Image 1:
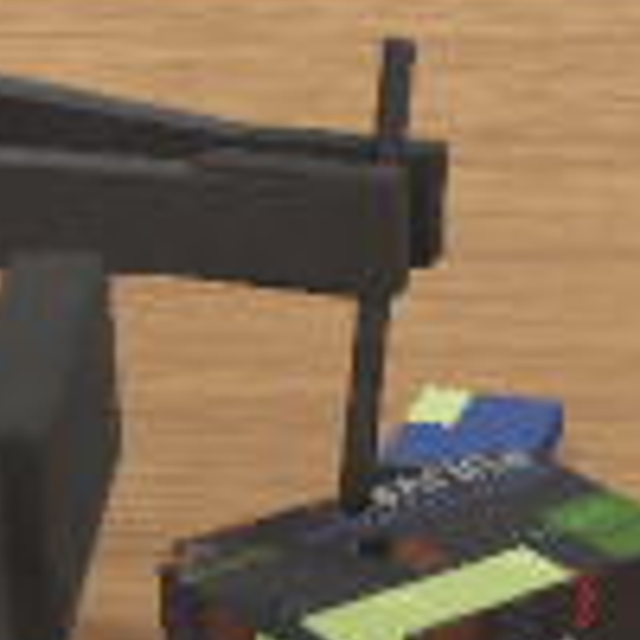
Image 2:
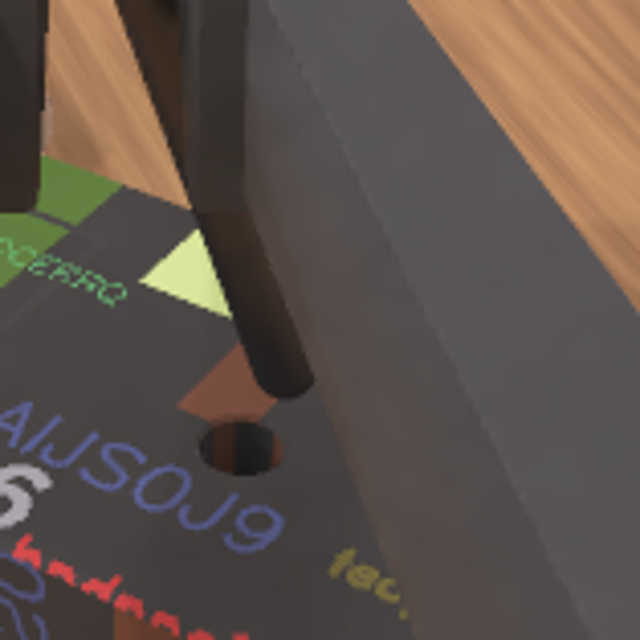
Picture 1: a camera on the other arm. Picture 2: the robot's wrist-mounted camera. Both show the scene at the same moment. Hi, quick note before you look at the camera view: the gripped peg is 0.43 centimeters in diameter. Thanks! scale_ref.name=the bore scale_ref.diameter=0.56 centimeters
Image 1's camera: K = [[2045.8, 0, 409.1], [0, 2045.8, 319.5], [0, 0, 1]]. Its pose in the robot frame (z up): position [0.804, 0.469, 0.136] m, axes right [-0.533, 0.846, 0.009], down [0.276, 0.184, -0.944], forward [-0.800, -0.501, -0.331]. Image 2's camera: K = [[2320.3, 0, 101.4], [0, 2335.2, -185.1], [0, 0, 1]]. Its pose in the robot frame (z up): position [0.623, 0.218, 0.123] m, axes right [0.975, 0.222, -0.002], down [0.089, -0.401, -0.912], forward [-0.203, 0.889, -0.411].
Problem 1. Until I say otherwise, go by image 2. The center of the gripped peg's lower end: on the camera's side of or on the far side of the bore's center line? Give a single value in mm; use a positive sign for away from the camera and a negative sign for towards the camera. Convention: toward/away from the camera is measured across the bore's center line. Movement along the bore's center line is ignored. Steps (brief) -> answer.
Image 2: leading end at (294, 390), bore at (241, 444)
Image 1: leading end at (353, 514), bore at (373, 546)
Let g be the gap along the axis, d the offset away from image 2's camera, and s the offset to the right in image 2
s ≈ 3.3 mm
In image 2 it looks 3.5 mm out along the axis: 0.77 g + 0.63 d - 0.01 s = 3.5
In image 1 it looks 4.0 mm out along the axis: 0.9 g - 0.18 d - 0.39 s = 4.0
Solving: g = 5.6 mm, d = -1.3 mm
=> -1.3

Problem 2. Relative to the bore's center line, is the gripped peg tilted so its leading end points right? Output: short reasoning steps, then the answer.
Leading end at (294, 390)
20 mm back along its center line: (202, 140)
If it were straight, that would be at (304, 123)
The difference has a component of 101.3 px left
At about 16.44 px/mm, that's 101.3 / 16.44 = 6.2 mm
Its top leans asin(6.2 / 20) = 18° that way, so its leading end points right
=> Yes

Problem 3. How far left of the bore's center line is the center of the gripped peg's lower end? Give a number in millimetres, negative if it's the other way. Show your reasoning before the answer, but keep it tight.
Leading end at (294, 390), bore at (241, 444)
Gap along the axis ≈ 5.6 mm
Pushed straight in, it lands at (291, 460)
Its miss has a component of 50.1 px right
Scale that way ≈ 15.25 px/mm
Offset = 50.1 / 15.25 = 3.3 mm
=> -3.3

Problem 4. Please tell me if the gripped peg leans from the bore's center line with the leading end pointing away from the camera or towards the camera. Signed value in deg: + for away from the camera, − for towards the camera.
3
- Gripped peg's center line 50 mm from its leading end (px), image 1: (391, 118)
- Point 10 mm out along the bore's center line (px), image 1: (373, 474)
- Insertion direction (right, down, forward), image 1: [-0.01, 0.94, 0.33]
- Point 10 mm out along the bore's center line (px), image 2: (245, 319)
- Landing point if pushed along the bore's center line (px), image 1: (353, 554)

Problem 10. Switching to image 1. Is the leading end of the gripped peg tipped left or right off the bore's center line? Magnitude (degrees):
Left, 5 degrees
